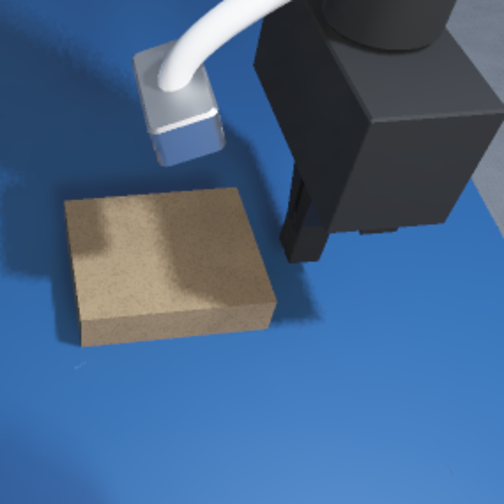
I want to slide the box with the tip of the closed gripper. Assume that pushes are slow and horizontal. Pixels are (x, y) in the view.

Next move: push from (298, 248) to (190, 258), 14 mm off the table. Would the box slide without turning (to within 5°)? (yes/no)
yes

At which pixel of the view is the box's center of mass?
(162, 263)

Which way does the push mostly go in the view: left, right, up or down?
left
